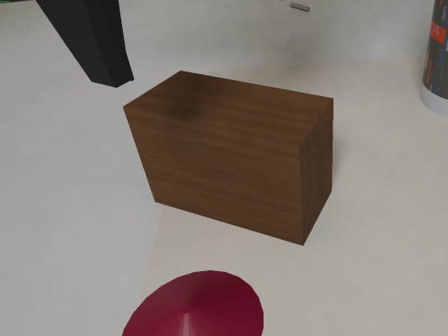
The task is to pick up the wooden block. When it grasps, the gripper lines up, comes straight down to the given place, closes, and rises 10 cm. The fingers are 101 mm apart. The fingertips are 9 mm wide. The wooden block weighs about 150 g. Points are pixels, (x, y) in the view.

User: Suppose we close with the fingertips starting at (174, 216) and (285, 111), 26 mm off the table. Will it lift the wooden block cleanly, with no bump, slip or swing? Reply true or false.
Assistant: true
